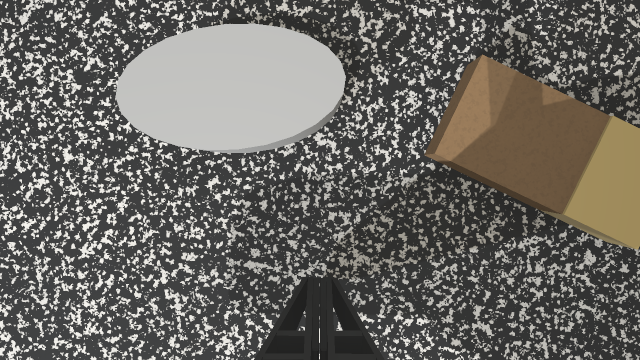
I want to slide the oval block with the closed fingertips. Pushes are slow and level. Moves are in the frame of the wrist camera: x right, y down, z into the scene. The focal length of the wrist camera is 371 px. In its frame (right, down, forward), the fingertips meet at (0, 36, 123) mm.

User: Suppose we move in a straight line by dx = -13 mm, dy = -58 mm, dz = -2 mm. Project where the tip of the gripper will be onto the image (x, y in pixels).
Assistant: (281, 114)

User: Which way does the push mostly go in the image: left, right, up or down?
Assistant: up

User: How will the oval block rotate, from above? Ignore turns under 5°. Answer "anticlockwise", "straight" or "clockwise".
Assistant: anticlockwise
